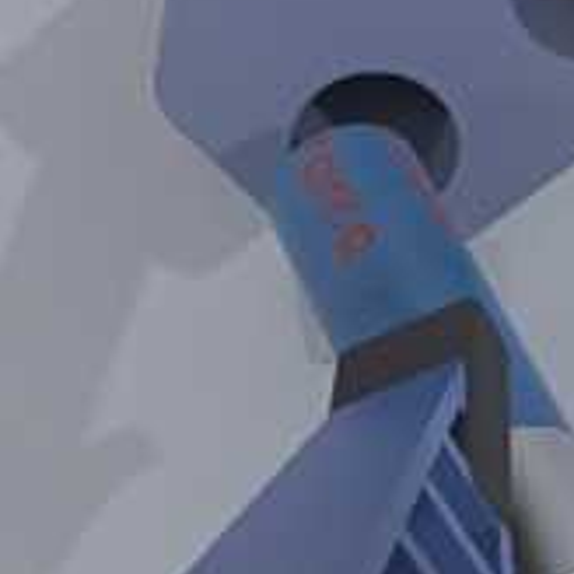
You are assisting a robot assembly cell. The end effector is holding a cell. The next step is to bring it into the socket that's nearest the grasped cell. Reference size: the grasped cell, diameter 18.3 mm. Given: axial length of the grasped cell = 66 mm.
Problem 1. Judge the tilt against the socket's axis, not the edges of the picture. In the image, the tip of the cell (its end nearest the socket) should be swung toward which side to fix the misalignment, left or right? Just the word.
right
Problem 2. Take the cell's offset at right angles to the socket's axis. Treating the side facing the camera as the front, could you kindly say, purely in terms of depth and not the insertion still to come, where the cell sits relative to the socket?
In front of it
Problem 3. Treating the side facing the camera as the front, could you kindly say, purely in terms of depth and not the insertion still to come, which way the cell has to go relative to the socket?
Toward the back
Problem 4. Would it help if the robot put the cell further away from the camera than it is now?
Yes
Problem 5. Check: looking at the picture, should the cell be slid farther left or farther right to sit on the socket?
Farther right
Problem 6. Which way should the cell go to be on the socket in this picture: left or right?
right
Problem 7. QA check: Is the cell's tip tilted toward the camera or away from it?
The tip is tilted 11° toward the camera.
